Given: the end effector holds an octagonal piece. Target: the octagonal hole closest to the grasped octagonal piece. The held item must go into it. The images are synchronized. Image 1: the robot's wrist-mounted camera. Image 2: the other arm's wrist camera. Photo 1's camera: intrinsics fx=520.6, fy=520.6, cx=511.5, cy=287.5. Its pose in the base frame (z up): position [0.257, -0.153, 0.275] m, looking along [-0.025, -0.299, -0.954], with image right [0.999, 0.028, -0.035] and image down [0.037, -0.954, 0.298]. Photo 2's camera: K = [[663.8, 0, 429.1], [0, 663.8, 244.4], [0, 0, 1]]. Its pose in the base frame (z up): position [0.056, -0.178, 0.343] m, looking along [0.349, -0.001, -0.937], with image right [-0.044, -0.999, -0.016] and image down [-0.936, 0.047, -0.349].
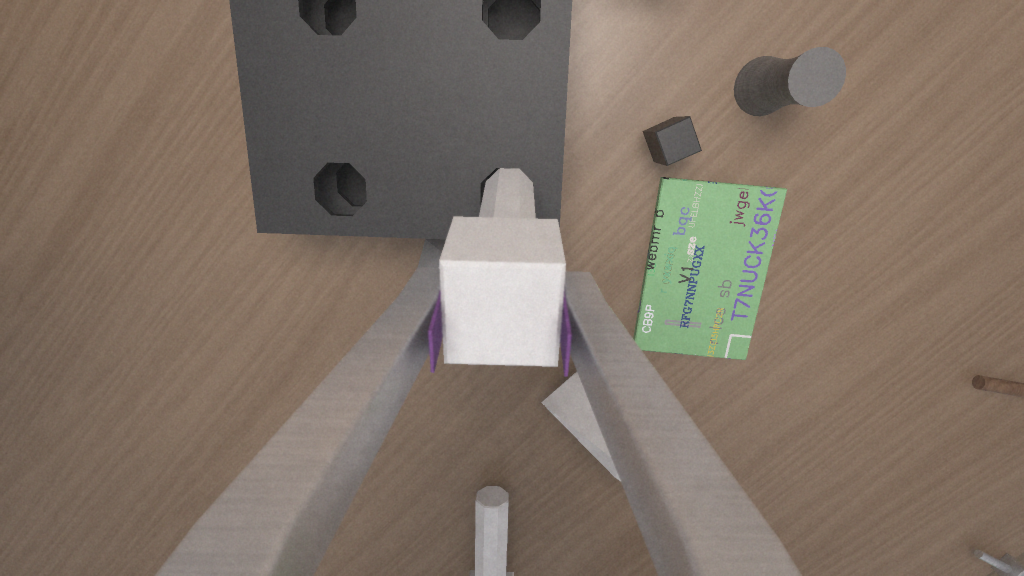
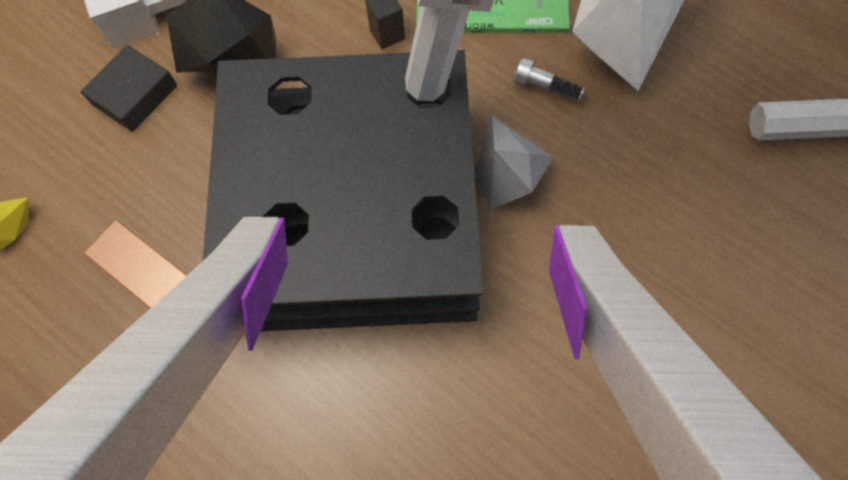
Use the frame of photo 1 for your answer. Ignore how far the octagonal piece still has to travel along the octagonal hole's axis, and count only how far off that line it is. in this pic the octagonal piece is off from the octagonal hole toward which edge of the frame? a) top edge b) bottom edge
a
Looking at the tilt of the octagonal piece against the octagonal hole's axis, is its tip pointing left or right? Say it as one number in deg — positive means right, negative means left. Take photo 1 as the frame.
-1
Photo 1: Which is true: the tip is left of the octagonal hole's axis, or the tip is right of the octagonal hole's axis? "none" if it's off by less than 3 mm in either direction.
none
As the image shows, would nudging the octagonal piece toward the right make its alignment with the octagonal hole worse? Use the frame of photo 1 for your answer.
Yes
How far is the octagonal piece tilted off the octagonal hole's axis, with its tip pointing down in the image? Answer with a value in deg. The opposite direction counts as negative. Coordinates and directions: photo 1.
-11
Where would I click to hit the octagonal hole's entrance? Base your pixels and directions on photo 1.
[506, 195]
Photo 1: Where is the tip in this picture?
[509, 190]
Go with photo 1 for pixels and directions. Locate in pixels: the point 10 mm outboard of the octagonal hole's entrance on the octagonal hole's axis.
[505, 198]
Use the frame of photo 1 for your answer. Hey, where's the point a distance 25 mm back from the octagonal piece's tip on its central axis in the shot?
[508, 211]
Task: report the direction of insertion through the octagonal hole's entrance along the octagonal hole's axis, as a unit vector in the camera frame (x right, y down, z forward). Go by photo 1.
[0.04, -0.30, 0.95]
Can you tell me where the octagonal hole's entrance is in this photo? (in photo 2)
[428, 89]
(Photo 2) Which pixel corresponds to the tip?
[424, 85]
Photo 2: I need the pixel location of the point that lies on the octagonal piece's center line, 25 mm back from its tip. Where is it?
[432, 54]
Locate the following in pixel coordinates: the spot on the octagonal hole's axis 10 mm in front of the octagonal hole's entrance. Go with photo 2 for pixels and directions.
[428, 77]
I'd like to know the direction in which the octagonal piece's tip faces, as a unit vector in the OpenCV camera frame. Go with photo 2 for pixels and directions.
[-0.17, 0.38, 0.91]
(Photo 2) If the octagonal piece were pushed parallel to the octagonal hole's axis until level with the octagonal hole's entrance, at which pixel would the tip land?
[424, 87]
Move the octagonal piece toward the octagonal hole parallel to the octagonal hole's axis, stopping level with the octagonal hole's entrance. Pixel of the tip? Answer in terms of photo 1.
[509, 190]
